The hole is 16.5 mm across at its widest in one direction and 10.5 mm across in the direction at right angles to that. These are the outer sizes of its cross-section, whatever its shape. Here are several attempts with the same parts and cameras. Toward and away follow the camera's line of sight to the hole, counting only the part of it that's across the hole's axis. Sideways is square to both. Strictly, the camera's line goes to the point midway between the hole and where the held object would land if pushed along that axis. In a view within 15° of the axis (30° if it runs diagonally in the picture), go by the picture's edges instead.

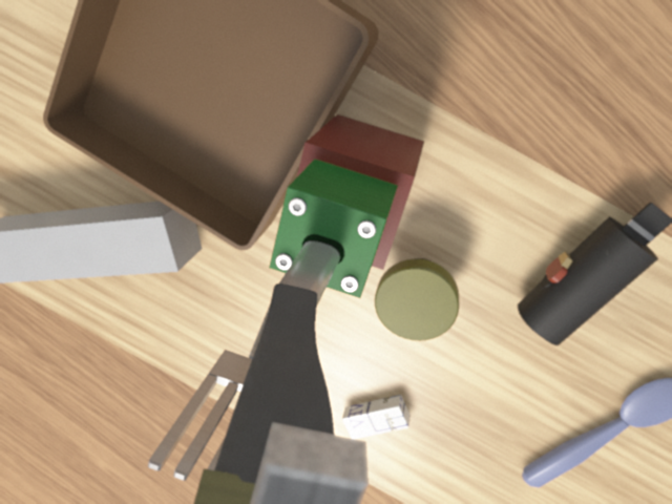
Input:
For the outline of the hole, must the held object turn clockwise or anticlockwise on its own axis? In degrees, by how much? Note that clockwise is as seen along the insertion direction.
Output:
0°
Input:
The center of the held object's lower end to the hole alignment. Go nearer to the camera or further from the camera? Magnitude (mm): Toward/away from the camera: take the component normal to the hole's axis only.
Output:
0.0 mm
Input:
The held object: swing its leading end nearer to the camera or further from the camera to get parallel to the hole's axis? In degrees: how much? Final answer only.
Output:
0°
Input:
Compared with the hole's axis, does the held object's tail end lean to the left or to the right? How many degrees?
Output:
0°
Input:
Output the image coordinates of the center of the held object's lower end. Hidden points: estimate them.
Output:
(323, 249)
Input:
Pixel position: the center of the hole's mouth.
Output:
(323, 249)

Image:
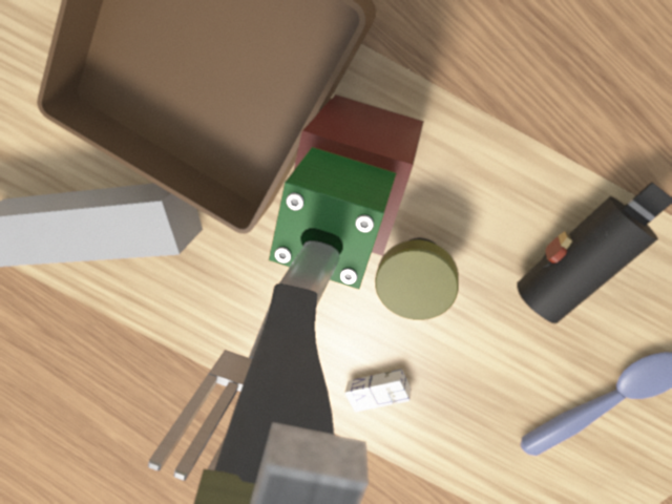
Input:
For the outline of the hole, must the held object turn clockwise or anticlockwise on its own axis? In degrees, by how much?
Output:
0°
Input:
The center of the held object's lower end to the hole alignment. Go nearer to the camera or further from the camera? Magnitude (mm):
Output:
nearer, 1.2 mm
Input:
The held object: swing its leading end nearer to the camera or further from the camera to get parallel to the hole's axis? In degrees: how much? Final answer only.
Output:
nearer, 4°
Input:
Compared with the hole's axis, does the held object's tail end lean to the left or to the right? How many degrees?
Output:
left, 2°
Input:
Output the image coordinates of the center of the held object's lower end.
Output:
(323, 249)
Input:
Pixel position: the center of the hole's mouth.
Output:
(321, 243)

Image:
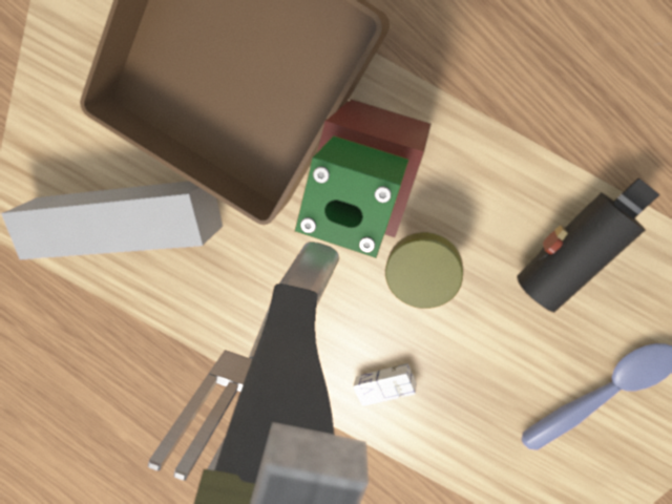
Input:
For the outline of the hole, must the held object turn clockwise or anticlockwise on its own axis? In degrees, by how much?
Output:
0°
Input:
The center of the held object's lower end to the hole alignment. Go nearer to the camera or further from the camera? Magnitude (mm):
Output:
nearer, 3.9 mm
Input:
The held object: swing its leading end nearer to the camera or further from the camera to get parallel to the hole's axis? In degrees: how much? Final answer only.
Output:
0°
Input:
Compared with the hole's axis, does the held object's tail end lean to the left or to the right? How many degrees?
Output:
0°
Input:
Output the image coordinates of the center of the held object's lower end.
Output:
(323, 249)
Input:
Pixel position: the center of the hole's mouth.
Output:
(343, 213)

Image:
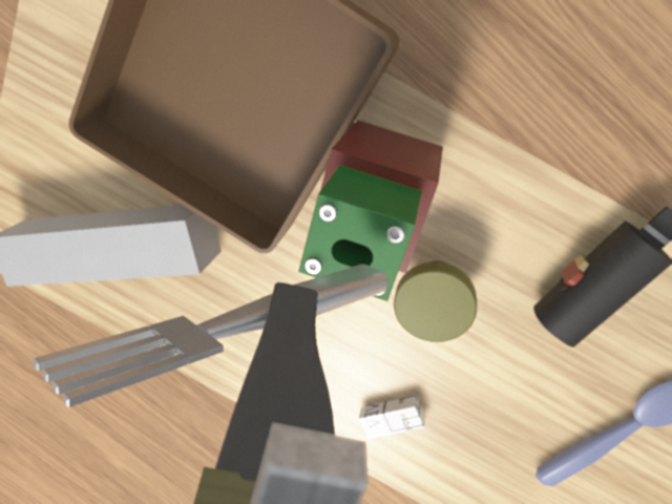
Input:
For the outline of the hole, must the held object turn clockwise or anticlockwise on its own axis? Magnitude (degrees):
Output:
clockwise, 10°
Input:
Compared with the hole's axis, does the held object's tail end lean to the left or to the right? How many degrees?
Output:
left, 33°
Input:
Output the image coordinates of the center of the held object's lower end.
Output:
(378, 276)
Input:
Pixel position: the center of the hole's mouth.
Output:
(352, 254)

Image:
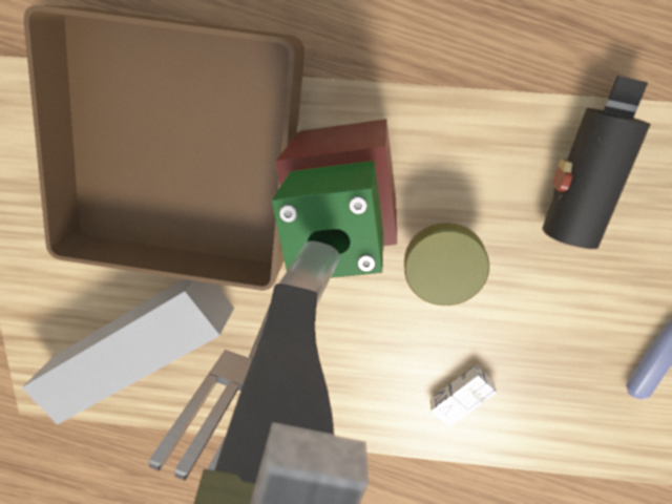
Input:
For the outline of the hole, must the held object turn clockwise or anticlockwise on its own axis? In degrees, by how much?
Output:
anticlockwise, 24°
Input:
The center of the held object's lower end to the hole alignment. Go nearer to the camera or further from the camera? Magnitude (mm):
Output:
nearer, 1.1 mm
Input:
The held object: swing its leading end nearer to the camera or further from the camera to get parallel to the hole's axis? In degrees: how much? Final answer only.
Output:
further, 2°
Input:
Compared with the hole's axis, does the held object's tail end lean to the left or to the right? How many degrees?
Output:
left, 6°
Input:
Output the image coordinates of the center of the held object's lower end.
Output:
(323, 249)
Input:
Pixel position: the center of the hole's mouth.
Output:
(328, 242)

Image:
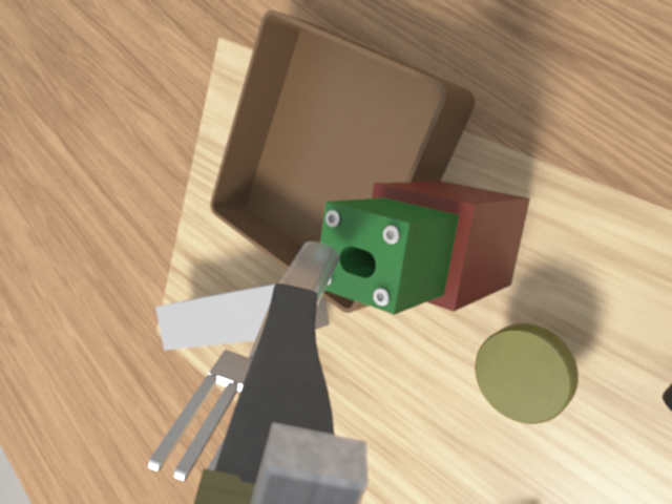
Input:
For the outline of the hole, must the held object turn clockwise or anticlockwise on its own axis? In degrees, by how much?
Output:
anticlockwise, 12°
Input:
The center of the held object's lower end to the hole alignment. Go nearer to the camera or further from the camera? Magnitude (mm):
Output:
nearer, 8.3 mm
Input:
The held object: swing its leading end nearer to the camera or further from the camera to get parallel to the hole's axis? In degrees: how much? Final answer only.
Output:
nearer, 20°
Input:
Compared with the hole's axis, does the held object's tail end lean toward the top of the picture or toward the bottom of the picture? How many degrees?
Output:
down, 21°
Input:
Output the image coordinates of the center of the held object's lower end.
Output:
(323, 249)
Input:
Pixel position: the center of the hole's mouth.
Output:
(357, 261)

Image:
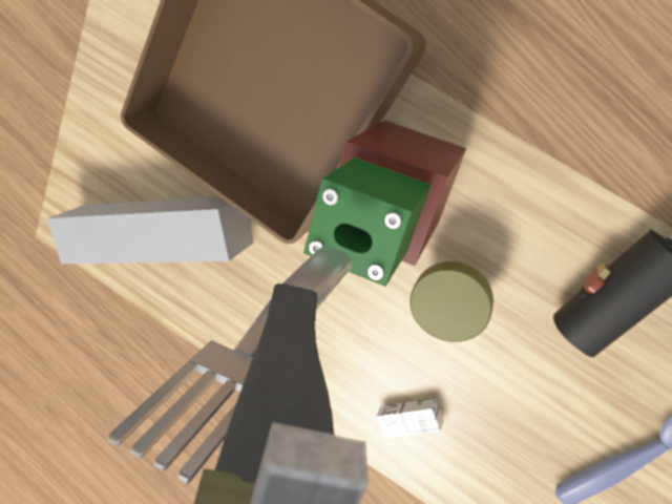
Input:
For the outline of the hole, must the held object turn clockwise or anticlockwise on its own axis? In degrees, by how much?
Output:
0°
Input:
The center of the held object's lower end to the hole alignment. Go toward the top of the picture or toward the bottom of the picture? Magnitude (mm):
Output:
up, 0.3 mm
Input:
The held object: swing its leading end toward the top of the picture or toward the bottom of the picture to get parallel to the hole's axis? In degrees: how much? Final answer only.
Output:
0°
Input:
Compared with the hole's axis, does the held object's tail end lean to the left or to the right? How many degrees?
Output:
0°
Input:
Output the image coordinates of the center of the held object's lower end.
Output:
(337, 255)
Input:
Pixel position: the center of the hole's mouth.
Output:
(352, 238)
